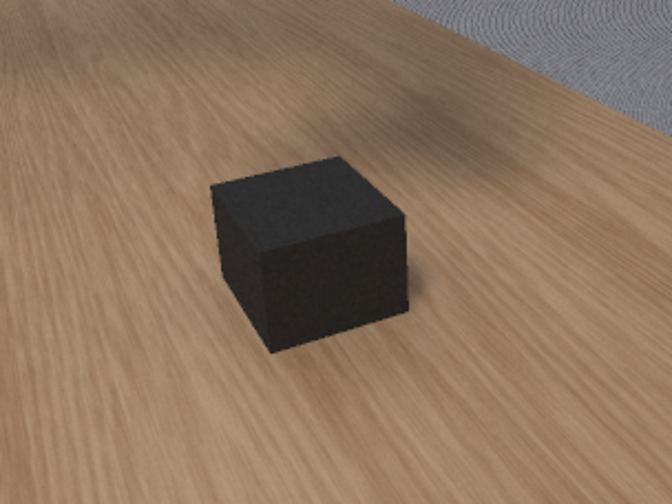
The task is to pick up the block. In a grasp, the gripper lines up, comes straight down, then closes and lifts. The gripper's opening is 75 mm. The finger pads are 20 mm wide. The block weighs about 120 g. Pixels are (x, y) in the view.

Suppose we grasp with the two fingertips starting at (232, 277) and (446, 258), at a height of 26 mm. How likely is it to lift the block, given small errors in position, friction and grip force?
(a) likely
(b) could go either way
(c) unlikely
b
